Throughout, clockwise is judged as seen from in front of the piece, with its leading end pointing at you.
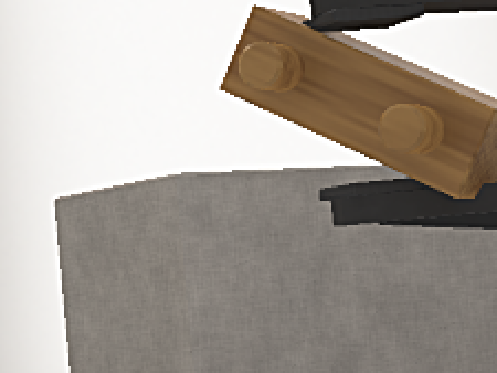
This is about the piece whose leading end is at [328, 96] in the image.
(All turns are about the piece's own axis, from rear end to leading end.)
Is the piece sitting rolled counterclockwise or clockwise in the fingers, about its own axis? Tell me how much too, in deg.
31 deg clockwise

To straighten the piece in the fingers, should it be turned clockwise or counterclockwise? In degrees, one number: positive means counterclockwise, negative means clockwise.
31

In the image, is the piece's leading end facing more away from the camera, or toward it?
toward
